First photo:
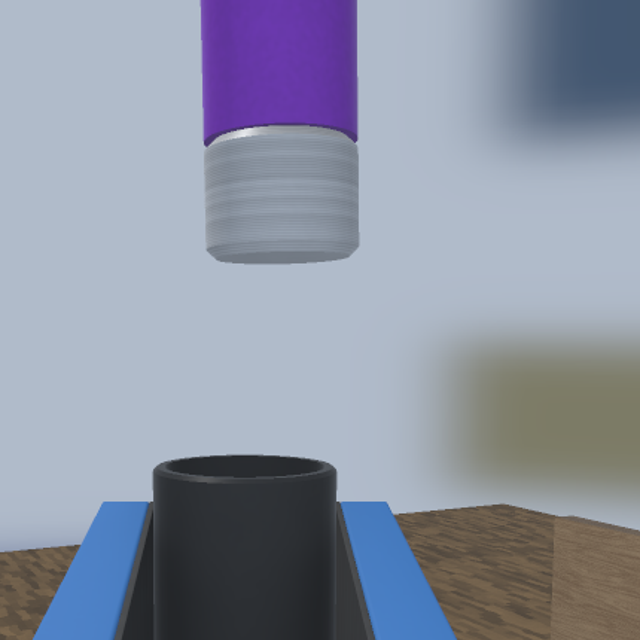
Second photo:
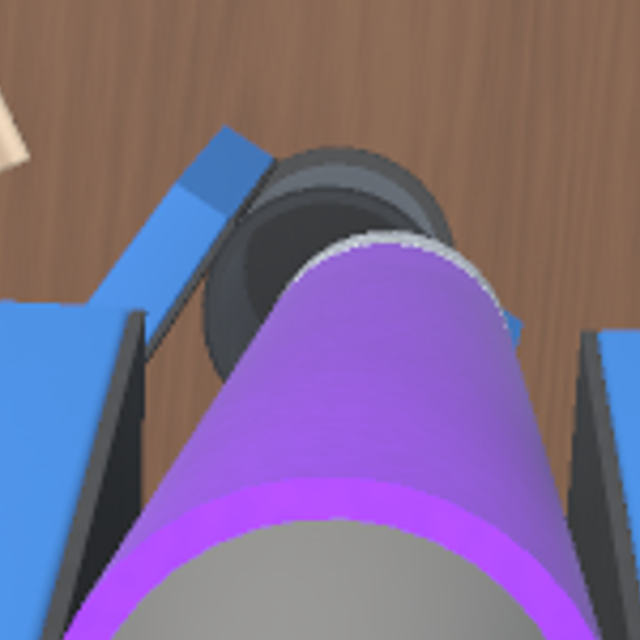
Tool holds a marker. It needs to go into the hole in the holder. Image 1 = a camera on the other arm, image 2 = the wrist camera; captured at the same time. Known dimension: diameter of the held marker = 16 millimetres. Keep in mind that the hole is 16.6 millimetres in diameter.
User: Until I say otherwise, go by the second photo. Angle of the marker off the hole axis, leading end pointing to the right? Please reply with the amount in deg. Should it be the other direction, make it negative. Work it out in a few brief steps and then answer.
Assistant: Leading end at [389, 350]
50 mm back along its center line: [371, 476]
If it were straight, that would be at [395, 478]
The difference has a component of 23.7 px to the left
At about 21.76 px/mm, that's 23.7 / 21.76 = 1.1 mm
Its back end leans asin(1.1 / 50) = 1° that way, so its leading end points to the right
So: 1
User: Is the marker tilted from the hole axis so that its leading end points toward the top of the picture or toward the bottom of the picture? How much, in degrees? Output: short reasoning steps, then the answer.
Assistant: Leading end at [389, 350]
50 mm back along its center line: [371, 476]
If it were straight, that would be at [395, 478]
The difference has a component of 2.0 px toward the top of the picture
At about 21.84 px/mm, that's 2.0 / 21.84 = 0.1 mm
Its back end leans asin(0.1 / 50) = 0° that way
So: 0°
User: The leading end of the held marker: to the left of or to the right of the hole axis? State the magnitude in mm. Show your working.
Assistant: Leading end at [389, 350], hole at [327, 312]
Gap along the axis ≈ 21.5 mm
Pushed straight in, it lands at [387, 317]
Its miss has a component of 60.2 px to the right
Scale that way ≈ 13.33 px/mm
Offset = 60.2 / 13.33 = 4.5 mm
So: Right, 4.5 mm
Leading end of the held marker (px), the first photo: [282, 258]
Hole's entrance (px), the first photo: [244, 465]
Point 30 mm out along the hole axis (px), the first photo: [244, 171]
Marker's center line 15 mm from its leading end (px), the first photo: [280, 111]
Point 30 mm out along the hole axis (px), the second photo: [318, 361]
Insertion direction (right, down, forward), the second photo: [-0.01, 0.02, 1.00]
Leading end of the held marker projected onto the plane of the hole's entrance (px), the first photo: [281, 462]
